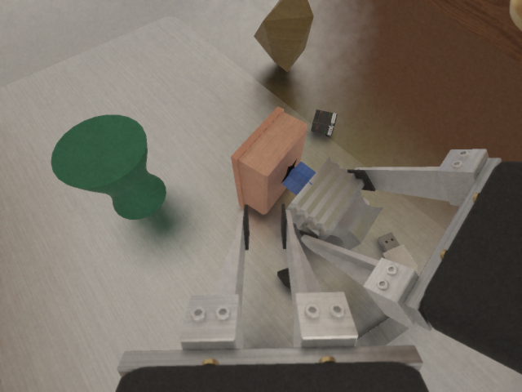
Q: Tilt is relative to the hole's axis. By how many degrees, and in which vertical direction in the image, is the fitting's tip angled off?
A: 7.3° up
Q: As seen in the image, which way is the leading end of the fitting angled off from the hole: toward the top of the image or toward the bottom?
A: top
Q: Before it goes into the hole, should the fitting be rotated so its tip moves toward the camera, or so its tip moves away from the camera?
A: It should be rotated so its tip moves away from the camera.
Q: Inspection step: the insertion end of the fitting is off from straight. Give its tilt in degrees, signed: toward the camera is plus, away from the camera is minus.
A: 6.3°
